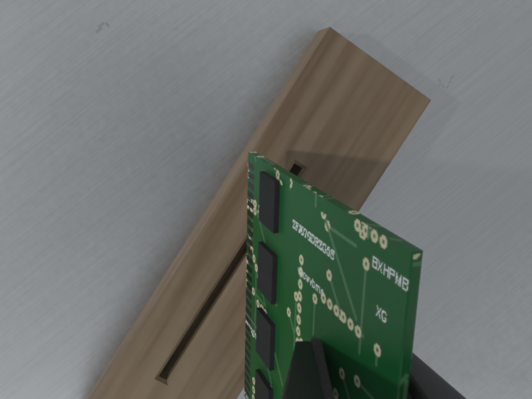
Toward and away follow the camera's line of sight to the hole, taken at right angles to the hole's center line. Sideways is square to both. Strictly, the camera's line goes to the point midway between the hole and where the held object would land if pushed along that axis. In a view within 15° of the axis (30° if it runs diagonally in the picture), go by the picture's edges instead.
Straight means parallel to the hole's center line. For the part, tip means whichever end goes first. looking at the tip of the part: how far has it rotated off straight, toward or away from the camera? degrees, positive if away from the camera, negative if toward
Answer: -9°
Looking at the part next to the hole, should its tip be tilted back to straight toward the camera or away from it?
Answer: Its tip should be tilted back away from the camera.
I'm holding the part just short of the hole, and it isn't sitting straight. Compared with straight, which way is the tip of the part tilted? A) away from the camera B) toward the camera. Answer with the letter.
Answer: B
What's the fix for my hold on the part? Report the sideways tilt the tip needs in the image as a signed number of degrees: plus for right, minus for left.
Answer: 8°
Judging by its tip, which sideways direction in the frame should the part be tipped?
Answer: Right
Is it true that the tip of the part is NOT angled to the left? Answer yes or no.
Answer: no
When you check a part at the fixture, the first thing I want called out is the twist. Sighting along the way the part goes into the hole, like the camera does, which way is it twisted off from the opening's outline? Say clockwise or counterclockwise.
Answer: counterclockwise
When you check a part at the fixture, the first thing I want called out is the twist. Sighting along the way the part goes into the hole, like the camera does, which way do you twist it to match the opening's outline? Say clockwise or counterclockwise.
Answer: clockwise
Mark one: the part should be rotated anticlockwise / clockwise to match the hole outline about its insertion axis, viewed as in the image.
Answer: clockwise
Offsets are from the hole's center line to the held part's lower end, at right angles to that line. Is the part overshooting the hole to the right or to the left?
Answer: right
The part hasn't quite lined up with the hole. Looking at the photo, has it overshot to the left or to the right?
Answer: It has overshot to the right.
